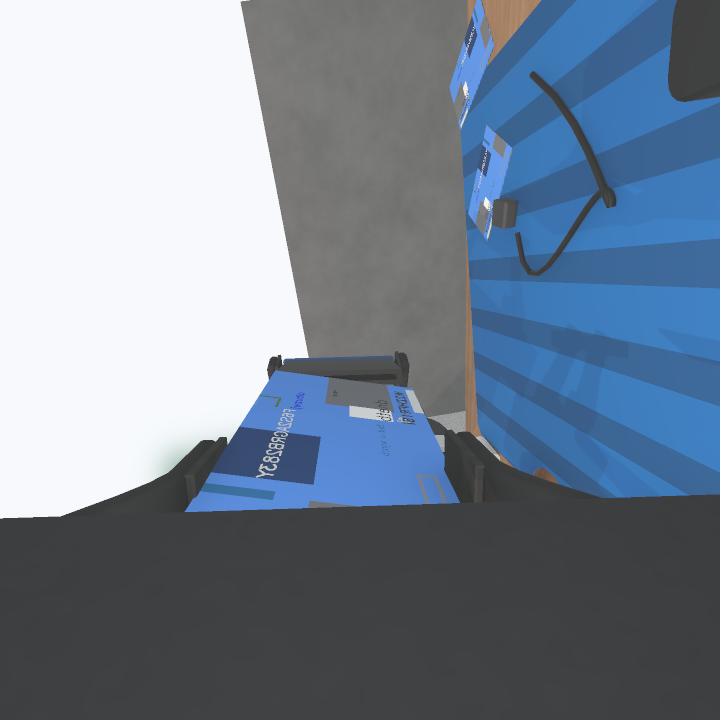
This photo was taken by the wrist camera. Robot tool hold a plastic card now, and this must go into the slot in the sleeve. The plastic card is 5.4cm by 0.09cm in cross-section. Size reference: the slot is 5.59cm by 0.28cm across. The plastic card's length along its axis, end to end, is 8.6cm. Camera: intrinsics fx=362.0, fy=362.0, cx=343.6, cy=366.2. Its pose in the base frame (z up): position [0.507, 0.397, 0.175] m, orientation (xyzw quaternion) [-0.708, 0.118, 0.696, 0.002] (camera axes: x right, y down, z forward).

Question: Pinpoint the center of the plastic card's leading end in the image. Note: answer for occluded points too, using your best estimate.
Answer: (343, 380)
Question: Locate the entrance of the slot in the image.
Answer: (338, 378)
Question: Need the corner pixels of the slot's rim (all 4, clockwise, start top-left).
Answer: (279, 377), (396, 373), (397, 379), (280, 383)
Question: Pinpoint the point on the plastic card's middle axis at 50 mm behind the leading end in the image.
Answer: (341, 443)
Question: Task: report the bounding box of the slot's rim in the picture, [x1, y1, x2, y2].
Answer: [279, 373, 397, 383]
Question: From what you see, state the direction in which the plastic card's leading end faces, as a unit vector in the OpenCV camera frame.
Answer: [0.01, -0.29, 0.96]
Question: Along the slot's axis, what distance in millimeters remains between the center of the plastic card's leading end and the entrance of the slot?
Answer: Unclear when looking along the axis: roughly 17 to 35 mm. A side view would help.
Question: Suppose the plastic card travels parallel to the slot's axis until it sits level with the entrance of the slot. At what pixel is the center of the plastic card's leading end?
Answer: (343, 367)
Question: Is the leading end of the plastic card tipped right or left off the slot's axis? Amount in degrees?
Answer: right, 1.4°
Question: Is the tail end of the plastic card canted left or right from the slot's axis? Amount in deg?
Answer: left, 1.4°
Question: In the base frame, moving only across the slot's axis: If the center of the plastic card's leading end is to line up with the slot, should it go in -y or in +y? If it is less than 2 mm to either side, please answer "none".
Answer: -y
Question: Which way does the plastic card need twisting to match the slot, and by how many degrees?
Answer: Counterclockwise, 9.3°
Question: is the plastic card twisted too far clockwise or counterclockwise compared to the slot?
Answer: clockwise
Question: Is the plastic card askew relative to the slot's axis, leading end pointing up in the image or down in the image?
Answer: up
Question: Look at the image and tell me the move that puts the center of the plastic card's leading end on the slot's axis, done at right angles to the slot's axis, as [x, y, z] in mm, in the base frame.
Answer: [-1.7, -4.6, 3.0]
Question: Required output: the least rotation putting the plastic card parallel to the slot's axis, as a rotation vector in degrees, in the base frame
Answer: [1, 3, 7]
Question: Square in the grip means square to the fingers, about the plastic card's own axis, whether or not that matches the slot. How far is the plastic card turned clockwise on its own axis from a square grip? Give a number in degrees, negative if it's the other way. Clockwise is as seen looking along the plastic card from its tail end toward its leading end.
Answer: 9.2
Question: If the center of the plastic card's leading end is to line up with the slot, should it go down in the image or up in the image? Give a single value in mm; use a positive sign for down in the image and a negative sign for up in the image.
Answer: 5.3
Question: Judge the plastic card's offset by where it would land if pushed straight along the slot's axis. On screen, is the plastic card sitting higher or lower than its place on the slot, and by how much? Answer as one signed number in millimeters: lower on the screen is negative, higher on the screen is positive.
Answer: +5.3 mm
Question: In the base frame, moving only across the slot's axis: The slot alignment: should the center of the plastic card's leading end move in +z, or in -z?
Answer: +z
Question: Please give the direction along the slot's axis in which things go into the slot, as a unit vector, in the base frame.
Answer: [-0.94, 0.33, -0.05]
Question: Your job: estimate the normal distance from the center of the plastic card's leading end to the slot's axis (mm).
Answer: 5.8 mm
